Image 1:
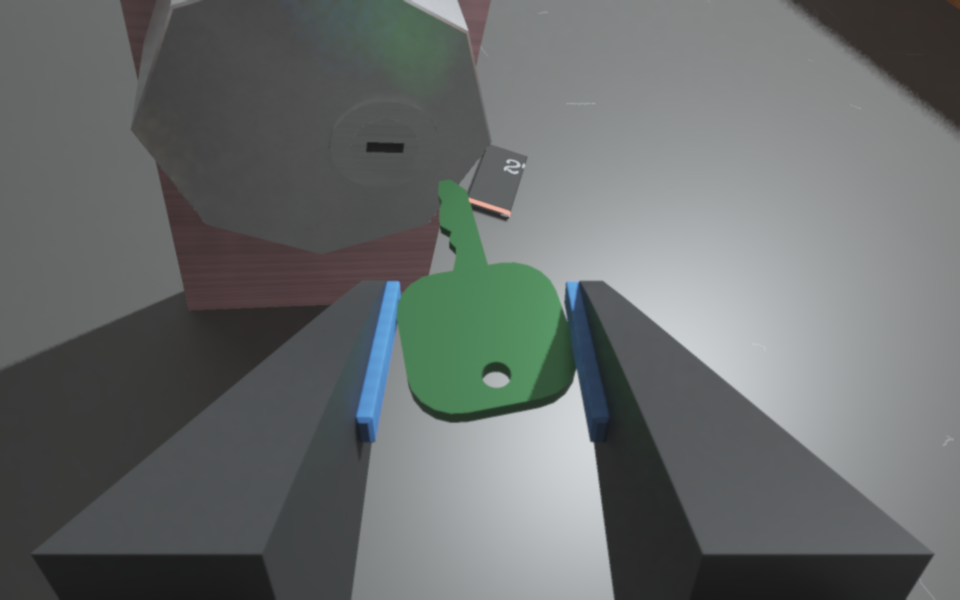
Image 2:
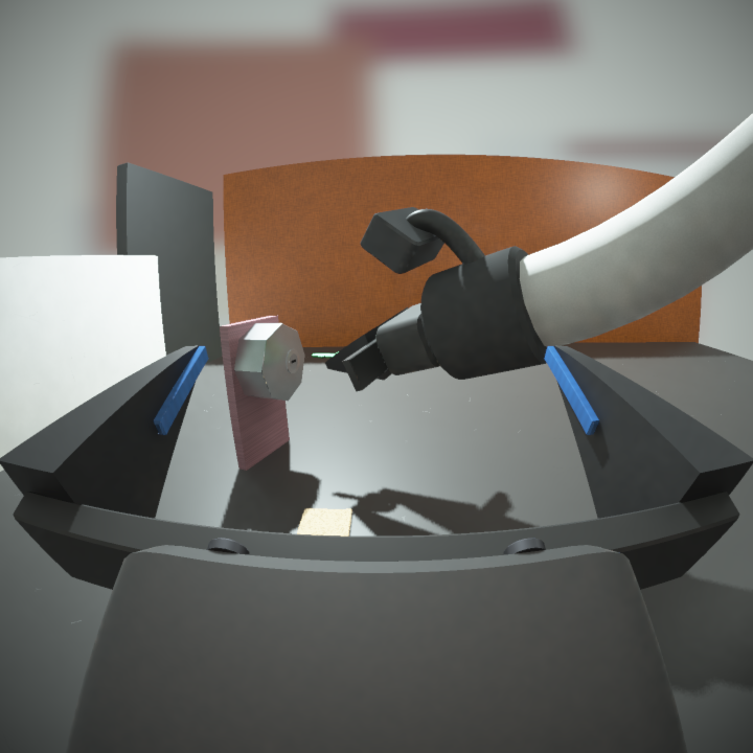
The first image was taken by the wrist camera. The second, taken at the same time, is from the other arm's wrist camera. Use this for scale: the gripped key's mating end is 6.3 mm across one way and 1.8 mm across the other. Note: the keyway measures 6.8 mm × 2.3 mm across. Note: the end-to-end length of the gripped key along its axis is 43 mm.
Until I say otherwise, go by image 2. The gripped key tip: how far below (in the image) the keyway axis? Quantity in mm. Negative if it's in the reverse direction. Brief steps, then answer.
Tip at (312, 355), keyway at (293, 361)
Gap along the axis ≈ 13.4 mm
Pushed straight in, it lands at (298, 355)
Its miss has a component of 6.3 px up in the image
Scale that way ≈ 1.24 px/mm
Offset = 6.3 / 1.24 = 5.1 mm
=> -5.1
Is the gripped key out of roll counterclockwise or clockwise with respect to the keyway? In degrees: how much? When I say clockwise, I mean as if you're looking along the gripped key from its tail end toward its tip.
counterclockwise, 12°
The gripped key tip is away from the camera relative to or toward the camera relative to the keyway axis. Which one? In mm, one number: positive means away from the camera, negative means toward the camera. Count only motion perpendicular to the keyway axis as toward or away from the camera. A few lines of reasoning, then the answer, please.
Image 2: tip at (312, 355), keyway at (293, 361)
Image 1: tip at (444, 184), keyway at (385, 147)
Let g be the gap along the axis, d the offset away from image 2's camera, and s the offset downward in image 2
s ≈ -5.1 mm
In image 2 it looks 15.1 mm out along the axis: 0.85 g + 0.53 d = 15.1
In image 1 it looks 8.7 mm across the axis (right is positive): 0.89 d - 0.46 s = 8.7
Solving: g = 13.3 mm, d = 7.1 mm
=> 7.1
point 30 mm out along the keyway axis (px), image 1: (409, 273)
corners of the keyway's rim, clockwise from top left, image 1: (366, 141), (404, 142), (403, 153), (365, 152)
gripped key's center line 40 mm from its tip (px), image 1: (498, 387)
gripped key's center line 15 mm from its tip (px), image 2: (329, 356)
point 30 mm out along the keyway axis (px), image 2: (326, 362)
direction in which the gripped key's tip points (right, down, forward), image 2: [-0.94, -0.04, 0.35]
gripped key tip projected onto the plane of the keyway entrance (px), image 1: (431, 134)
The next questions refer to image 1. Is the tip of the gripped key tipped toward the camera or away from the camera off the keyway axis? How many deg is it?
0°
